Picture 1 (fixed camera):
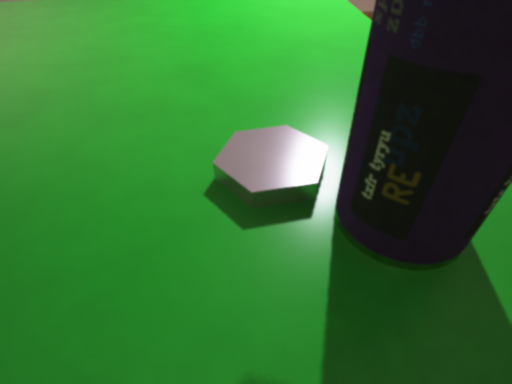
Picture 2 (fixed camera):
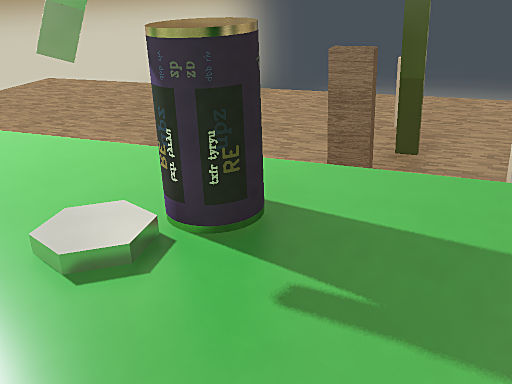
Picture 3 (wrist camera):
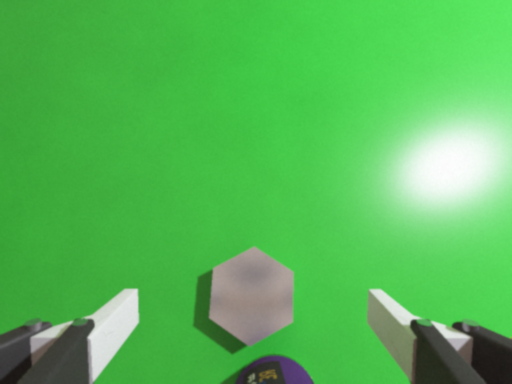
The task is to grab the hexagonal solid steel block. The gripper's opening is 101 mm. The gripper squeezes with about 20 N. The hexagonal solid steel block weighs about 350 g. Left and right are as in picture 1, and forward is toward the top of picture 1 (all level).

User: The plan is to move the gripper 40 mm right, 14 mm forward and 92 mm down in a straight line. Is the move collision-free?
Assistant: No
